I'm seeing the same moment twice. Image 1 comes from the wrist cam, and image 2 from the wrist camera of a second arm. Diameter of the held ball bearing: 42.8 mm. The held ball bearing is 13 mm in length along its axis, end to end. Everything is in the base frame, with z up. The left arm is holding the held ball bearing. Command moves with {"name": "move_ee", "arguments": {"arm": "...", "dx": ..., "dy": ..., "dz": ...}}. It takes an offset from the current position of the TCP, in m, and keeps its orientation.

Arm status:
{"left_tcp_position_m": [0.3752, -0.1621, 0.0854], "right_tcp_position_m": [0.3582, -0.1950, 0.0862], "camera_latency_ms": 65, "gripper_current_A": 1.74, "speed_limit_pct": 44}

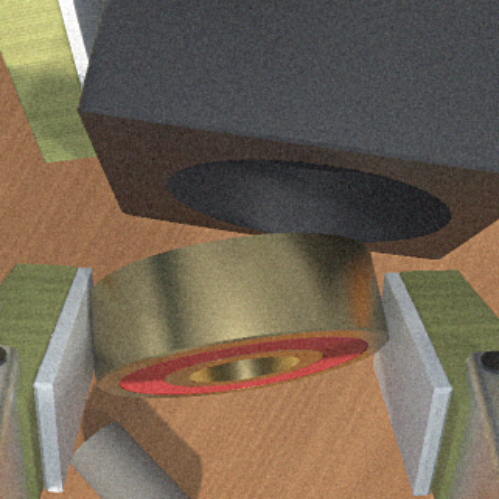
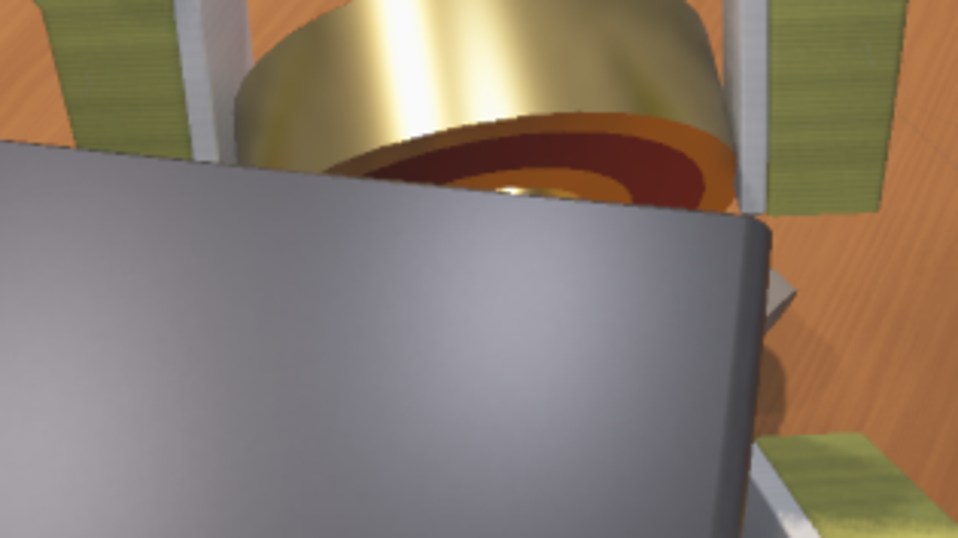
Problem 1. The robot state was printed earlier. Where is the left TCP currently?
[0.3752, -0.1621, 0.0854]
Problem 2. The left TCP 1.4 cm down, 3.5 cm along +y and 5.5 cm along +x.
{"name": "move_ee", "arguments": {"arm": "left", "dx": 0.0550, "dy": 0.0350, "dz": -0.0140}}
